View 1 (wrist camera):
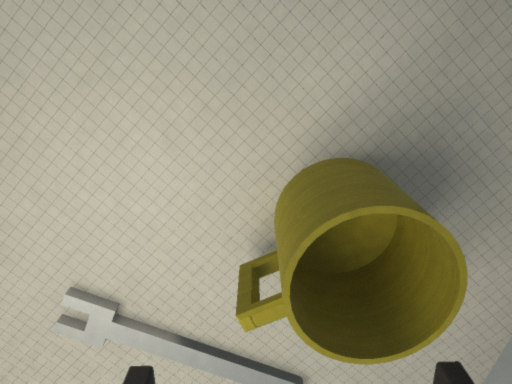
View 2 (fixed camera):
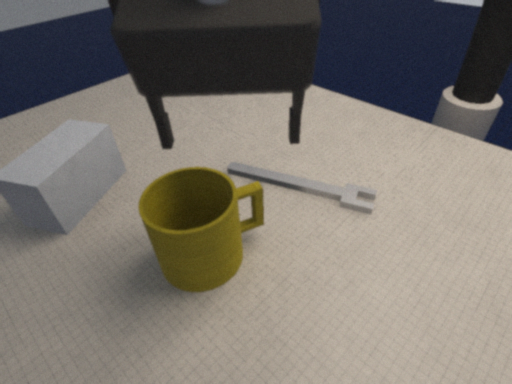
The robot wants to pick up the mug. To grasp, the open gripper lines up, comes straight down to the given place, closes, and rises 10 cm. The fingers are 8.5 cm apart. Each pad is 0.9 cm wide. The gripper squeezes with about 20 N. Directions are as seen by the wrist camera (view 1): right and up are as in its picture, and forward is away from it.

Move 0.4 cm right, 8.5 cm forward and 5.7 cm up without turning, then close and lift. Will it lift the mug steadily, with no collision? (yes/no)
no

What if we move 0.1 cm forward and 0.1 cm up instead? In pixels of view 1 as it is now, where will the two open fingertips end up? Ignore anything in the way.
(156, 375) and (431, 371)

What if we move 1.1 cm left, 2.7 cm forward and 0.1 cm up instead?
(146, 342) and (371, 339)
